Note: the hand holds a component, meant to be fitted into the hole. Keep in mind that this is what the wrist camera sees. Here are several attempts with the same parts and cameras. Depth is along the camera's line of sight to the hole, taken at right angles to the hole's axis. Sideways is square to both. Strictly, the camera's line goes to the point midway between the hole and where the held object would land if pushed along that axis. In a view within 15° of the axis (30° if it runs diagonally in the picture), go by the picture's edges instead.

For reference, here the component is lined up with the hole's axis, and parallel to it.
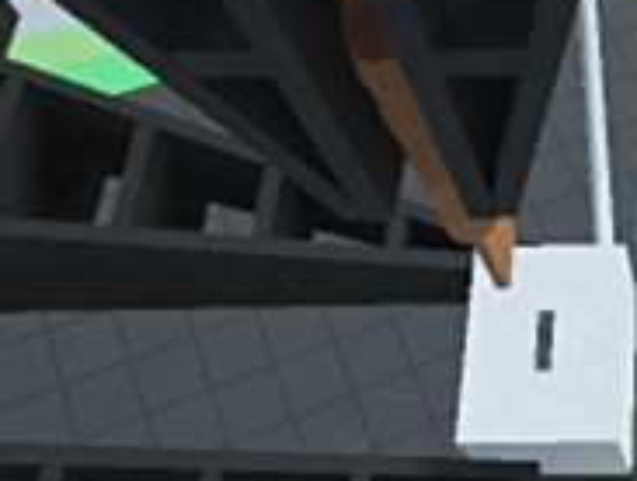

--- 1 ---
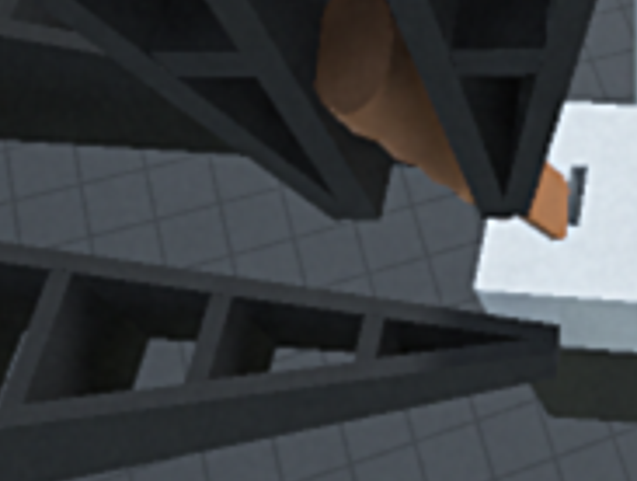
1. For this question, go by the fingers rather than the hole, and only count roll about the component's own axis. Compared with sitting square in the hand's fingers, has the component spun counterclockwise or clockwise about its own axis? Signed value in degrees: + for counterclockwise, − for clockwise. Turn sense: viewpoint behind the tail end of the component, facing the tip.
1
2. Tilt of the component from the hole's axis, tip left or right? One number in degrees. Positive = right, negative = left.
11
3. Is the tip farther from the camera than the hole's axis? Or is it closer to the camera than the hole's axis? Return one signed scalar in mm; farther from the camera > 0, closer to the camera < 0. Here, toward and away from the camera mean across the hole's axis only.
-5
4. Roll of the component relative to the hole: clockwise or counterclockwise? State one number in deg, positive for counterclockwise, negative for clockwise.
5
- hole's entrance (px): (574, 195)
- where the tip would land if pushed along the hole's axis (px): (577, 255)
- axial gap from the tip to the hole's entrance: 9 mm

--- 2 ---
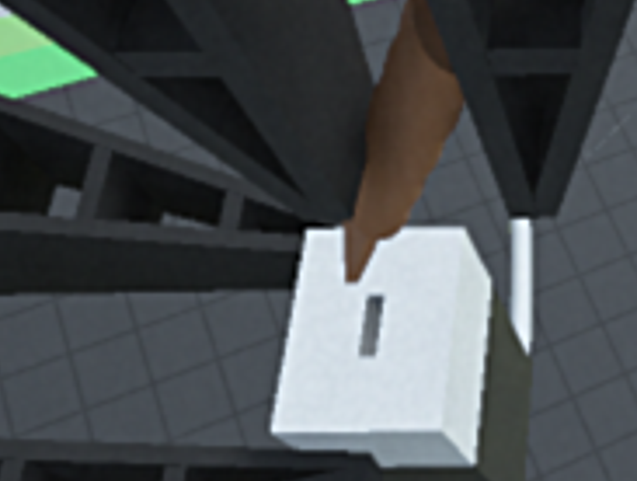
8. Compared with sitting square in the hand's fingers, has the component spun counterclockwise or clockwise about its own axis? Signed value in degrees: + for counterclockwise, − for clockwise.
11
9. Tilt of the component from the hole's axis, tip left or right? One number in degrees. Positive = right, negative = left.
-24
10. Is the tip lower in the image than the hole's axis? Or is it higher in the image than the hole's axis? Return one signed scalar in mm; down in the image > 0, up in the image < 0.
0
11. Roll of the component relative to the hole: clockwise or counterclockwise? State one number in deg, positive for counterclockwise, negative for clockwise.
10
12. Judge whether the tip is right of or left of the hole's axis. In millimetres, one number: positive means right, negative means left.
3
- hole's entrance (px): (371, 325)
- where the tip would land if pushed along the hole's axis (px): (403, 327)
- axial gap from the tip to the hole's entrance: 16 mm

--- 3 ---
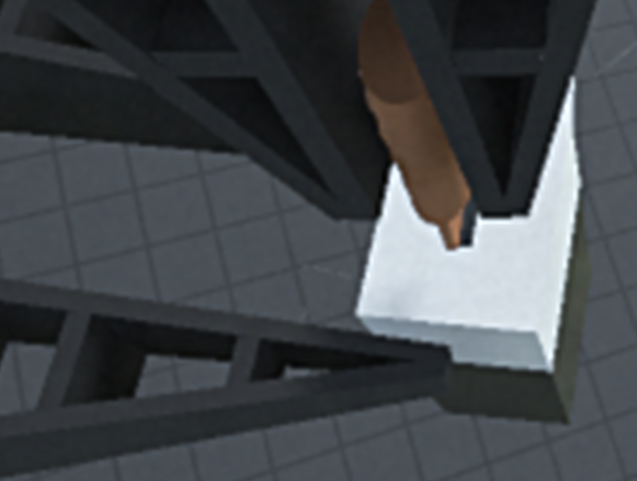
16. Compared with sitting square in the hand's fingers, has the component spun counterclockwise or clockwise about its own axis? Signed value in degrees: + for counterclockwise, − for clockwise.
-2
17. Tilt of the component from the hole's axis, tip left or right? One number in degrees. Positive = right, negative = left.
-2
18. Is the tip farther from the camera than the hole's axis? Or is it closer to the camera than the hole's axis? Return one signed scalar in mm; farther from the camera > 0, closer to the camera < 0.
-2
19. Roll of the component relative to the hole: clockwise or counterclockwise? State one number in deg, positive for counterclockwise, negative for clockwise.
4
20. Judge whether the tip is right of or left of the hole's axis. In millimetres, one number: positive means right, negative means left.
-1
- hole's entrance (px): (468, 213)
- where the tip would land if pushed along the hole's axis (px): (465, 242)
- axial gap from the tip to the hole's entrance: 5 mm

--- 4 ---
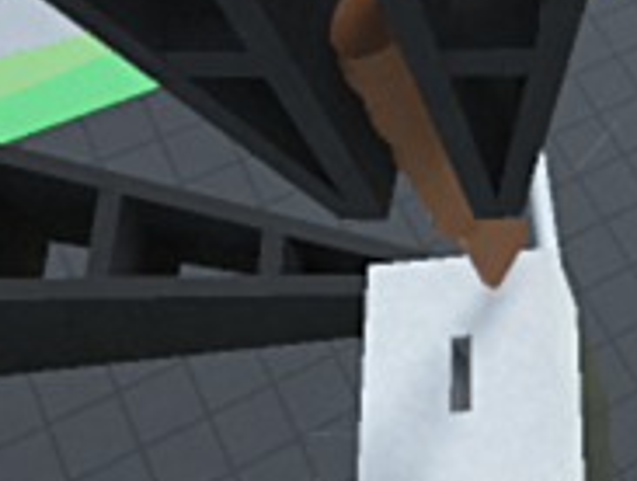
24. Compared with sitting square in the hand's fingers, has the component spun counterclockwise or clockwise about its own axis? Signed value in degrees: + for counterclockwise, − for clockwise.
-26
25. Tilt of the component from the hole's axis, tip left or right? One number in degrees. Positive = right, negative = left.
0
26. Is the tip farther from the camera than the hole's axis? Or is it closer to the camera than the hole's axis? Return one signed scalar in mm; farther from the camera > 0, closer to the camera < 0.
5
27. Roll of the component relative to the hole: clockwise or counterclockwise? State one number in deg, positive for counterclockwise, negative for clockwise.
-31
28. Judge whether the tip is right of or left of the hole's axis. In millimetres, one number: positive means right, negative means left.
7
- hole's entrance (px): (460, 373)
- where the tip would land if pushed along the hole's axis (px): (510, 268)
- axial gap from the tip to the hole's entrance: 1 mm

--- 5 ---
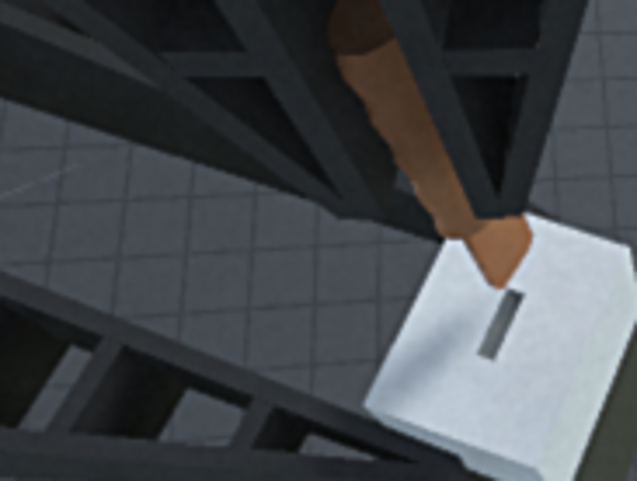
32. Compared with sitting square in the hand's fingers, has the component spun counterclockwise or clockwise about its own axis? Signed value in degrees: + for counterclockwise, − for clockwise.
-28
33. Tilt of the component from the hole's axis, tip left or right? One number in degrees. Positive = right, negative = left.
0
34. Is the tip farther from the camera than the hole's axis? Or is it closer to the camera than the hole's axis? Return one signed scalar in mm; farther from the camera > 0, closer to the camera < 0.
2
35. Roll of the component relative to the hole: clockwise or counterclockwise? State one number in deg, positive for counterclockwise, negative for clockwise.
-8
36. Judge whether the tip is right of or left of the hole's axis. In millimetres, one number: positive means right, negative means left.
3
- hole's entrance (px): (500, 323)
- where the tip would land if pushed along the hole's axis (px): (522, 283)
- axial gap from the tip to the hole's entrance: 4 mm

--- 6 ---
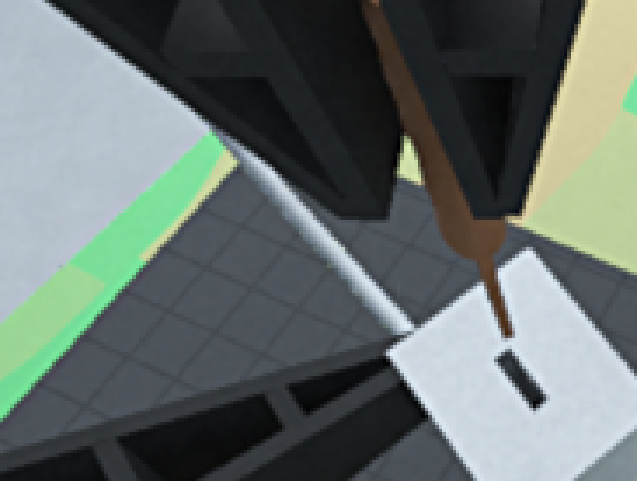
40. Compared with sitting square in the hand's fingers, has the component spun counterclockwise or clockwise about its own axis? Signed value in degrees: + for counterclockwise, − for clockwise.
24
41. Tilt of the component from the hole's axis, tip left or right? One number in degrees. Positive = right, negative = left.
-7
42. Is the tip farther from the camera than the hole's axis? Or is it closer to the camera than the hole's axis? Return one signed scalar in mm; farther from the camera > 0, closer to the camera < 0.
1
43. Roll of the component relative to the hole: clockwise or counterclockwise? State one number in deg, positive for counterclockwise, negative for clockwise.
-15
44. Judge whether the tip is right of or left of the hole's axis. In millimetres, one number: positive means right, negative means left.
1
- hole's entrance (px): (521, 379)
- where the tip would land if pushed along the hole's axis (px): (524, 358)
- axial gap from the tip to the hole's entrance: 9 mm

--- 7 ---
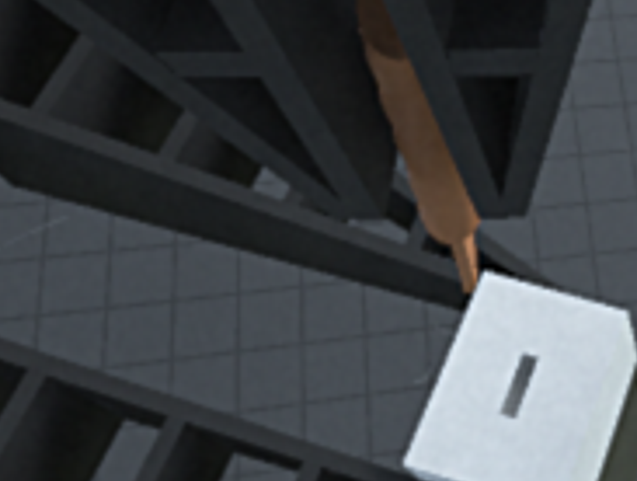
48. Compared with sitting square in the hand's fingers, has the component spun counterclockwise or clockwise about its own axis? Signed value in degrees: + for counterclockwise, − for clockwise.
10
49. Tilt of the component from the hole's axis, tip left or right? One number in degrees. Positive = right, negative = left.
-5
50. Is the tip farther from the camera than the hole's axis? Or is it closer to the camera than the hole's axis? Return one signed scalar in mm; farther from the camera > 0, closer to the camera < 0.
4
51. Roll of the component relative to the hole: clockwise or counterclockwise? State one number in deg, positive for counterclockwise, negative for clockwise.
26
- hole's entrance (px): (519, 385)
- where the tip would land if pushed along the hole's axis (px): (512, 342)
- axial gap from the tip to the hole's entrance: 18 mm
